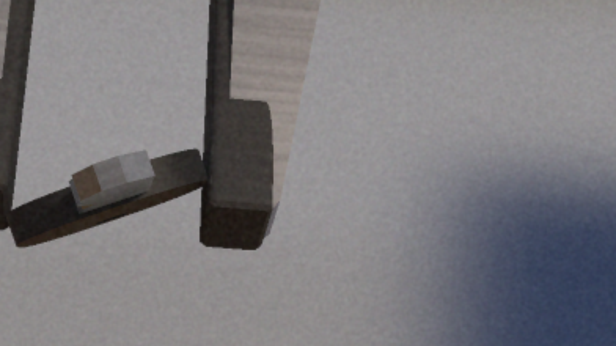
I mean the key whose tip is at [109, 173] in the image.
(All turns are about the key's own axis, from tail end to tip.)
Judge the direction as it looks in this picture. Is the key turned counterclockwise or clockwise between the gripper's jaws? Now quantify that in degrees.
counterclockwise, 23 degrees

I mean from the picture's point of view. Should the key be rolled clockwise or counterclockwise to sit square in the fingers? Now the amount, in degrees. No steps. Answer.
clockwise, 23 degrees

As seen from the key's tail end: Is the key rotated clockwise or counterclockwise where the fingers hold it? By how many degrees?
clockwise, 23 degrees

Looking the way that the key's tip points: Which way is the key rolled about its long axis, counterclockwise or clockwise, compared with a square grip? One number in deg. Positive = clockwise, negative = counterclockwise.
23
